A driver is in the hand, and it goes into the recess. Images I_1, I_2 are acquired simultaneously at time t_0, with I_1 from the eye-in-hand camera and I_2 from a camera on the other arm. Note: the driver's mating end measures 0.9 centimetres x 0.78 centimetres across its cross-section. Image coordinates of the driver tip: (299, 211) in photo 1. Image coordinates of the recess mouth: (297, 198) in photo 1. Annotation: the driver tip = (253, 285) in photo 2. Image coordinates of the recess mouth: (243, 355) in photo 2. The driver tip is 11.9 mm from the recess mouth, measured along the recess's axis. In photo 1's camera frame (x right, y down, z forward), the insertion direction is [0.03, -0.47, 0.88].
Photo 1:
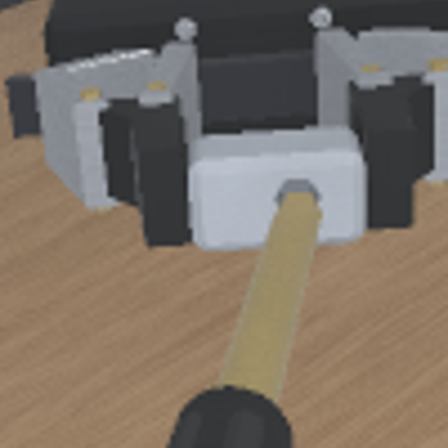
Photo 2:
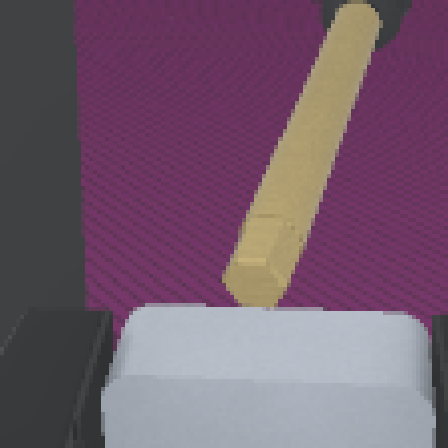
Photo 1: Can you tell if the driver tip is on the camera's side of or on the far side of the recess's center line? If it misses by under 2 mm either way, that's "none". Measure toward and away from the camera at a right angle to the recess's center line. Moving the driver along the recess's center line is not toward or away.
camera's side
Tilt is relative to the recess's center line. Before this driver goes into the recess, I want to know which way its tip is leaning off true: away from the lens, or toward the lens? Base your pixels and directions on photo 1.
Away from the lens
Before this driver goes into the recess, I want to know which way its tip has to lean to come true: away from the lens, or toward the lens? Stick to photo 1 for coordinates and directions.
Toward the lens
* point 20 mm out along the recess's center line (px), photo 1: (303, 240)
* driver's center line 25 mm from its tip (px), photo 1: (285, 259)
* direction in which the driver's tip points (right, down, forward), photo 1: [0.18, -0.41, 0.89]
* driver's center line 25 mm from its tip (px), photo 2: (293, 184)
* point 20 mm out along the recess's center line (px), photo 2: (258, 267)
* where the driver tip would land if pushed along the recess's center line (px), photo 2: (244, 339)
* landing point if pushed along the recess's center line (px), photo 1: (296, 187)
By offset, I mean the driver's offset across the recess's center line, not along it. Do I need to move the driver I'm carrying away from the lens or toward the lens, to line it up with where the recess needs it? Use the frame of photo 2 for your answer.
I need to move it away from the lens.
